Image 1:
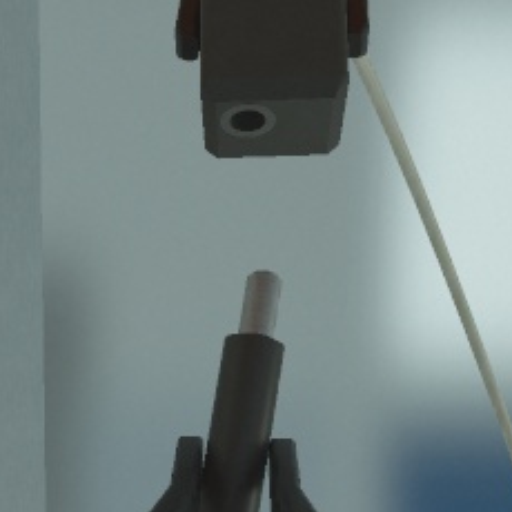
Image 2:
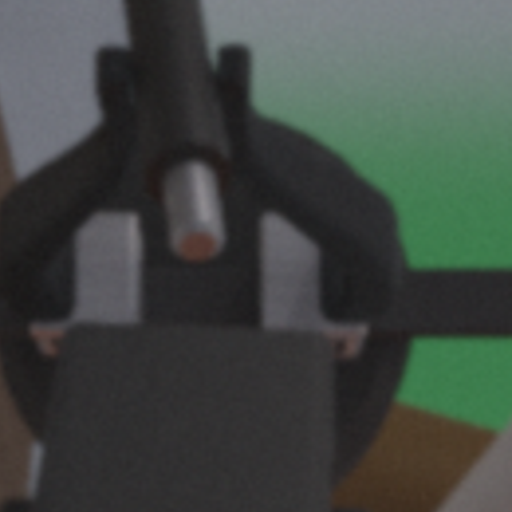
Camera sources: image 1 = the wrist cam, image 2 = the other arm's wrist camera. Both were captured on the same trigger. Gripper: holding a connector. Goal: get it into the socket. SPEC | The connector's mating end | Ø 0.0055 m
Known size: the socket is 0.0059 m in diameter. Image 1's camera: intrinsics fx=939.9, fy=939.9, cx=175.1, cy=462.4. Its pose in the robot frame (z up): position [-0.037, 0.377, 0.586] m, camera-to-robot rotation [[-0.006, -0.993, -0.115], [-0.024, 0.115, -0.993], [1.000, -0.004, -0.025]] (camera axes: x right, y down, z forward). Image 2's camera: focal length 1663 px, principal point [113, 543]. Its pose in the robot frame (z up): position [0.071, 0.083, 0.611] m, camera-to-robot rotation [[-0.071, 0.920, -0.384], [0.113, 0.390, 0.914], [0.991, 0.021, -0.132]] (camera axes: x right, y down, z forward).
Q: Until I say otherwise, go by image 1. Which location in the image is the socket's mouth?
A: [247, 120]

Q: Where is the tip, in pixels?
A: [265, 274]

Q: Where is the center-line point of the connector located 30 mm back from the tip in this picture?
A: [234, 464]

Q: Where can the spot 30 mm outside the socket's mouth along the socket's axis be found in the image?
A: [249, 291]

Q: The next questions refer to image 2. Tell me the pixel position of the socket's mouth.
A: [152, 418]

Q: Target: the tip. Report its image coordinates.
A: [198, 245]

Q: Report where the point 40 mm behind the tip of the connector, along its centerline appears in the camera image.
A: [164, 19]

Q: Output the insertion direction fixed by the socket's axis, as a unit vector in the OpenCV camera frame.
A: [-0.10, 0.72, -0.69]

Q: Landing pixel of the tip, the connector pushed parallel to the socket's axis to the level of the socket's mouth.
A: [179, 424]

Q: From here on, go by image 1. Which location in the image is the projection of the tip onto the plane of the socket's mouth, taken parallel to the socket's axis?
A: [263, 117]

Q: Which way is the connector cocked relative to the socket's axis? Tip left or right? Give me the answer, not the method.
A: right

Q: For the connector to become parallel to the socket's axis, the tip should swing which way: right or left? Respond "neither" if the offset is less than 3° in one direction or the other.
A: left

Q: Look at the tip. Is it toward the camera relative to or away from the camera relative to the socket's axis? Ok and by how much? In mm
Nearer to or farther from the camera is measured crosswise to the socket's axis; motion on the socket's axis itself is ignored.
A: toward, 0.7 mm

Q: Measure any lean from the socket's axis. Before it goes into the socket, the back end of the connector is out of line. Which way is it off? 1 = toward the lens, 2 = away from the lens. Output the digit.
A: 2

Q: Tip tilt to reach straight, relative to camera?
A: 5° away from the camera.
